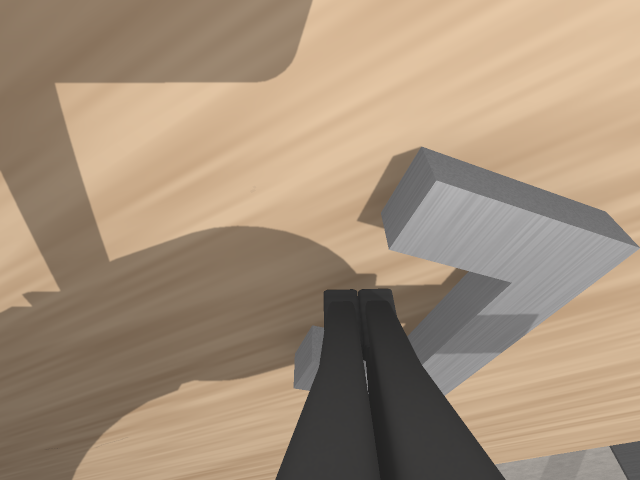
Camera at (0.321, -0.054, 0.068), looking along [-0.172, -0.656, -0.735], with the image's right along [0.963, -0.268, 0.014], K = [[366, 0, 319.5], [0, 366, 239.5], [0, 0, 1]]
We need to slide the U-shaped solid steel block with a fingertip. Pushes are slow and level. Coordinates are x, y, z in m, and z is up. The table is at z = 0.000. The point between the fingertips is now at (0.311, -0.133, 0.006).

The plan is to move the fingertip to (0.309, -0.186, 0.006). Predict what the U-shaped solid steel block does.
It slides, and turns counterclockwise by about 25° (seen from above).

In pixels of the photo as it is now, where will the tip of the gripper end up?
(381, 385)
